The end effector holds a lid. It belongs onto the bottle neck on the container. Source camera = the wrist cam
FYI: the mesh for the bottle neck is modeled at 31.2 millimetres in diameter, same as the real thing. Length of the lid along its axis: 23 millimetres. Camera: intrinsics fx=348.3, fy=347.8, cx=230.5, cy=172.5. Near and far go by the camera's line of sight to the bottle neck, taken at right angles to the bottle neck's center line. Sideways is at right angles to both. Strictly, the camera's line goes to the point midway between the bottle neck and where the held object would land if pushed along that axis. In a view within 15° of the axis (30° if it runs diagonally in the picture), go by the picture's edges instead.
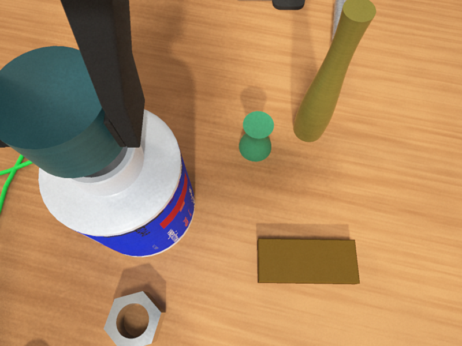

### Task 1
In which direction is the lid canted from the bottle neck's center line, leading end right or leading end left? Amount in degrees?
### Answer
0°
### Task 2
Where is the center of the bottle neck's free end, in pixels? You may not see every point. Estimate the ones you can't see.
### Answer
[94, 146]
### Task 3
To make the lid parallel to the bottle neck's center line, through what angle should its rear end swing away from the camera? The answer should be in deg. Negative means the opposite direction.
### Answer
0
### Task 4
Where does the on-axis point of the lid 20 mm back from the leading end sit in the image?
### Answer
[51, 100]
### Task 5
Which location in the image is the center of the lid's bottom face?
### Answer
[78, 131]
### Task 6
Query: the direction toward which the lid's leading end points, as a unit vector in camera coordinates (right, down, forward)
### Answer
[0.01, 0.36, 0.93]
